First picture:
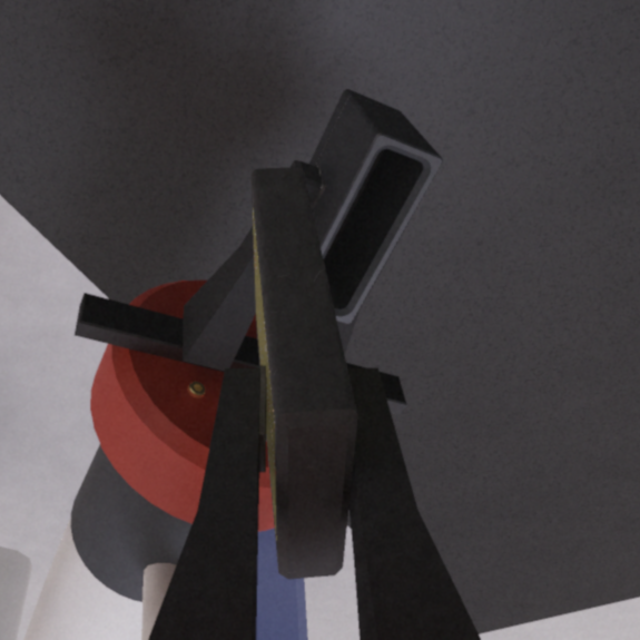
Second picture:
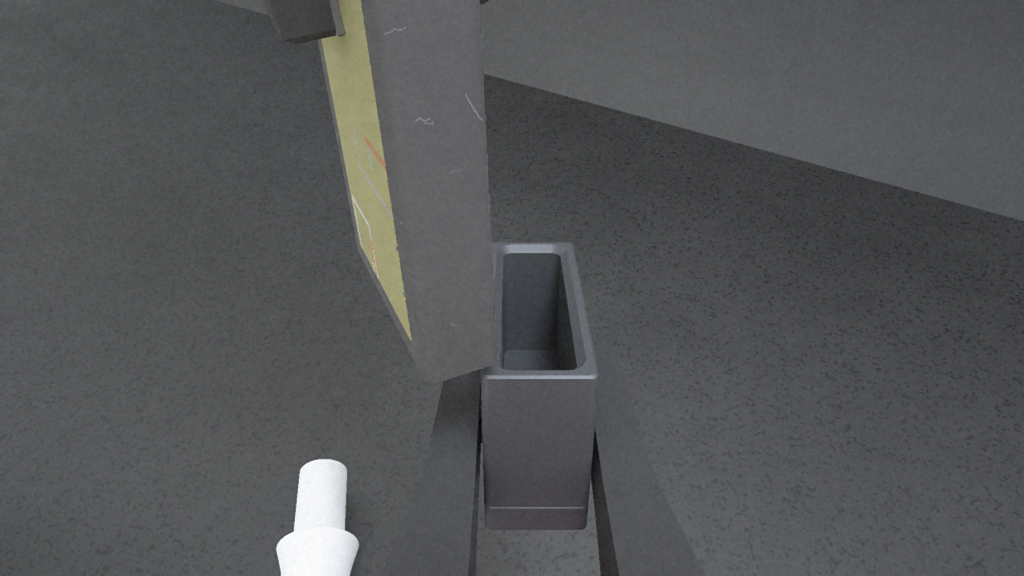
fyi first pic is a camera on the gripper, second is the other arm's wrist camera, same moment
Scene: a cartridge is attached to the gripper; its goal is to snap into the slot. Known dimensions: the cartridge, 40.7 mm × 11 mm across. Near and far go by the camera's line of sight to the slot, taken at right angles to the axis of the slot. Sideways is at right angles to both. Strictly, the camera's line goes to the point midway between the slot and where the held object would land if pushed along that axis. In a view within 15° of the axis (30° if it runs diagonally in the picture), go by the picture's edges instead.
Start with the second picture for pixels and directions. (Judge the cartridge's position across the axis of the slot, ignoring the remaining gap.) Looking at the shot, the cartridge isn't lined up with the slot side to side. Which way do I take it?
Right
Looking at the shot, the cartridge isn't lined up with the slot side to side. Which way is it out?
Left
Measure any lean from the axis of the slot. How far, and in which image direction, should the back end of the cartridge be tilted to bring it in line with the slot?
2° to the right
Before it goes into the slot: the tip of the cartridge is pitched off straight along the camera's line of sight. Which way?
Away from the lens
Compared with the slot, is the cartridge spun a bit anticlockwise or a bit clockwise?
anticlockwise
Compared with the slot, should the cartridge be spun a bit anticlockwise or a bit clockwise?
clockwise
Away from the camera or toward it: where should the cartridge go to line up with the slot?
Away from it
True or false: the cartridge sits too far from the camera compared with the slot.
False
